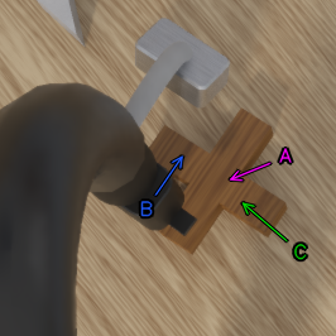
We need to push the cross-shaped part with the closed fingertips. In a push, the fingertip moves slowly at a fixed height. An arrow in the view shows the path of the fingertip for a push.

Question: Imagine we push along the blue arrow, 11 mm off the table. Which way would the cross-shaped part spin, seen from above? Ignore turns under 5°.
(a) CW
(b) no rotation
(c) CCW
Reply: a
